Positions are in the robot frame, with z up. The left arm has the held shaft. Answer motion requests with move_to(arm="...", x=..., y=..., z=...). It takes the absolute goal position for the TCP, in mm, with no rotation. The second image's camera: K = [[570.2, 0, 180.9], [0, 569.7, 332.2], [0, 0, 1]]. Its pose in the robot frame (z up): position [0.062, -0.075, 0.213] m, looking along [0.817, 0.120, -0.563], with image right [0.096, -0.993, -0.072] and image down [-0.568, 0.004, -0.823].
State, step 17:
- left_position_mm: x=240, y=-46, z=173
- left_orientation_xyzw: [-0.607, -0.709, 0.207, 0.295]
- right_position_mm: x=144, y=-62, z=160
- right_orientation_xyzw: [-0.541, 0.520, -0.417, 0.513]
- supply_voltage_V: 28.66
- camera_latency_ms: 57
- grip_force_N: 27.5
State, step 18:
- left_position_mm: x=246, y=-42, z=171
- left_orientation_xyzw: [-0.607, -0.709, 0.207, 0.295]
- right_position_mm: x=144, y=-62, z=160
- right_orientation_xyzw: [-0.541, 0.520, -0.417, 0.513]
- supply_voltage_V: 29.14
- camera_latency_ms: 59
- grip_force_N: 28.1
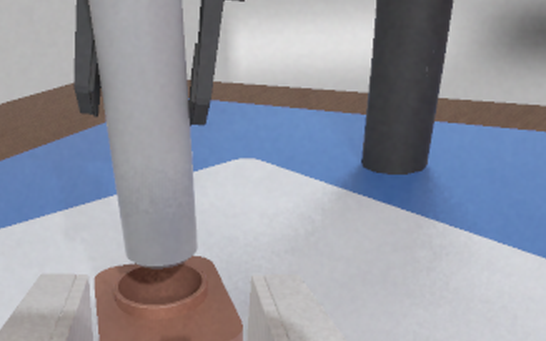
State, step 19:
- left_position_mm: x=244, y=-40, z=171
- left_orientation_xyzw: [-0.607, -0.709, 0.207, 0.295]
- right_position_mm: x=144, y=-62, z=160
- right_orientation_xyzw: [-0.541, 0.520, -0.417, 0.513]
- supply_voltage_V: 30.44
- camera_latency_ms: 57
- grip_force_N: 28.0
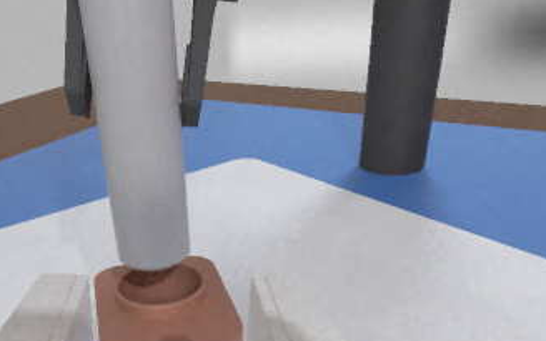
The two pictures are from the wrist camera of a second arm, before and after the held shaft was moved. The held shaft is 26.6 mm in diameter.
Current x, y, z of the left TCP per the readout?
x=244, y=-40, z=171
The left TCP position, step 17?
x=240, y=-46, z=173
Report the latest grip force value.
28.0 N
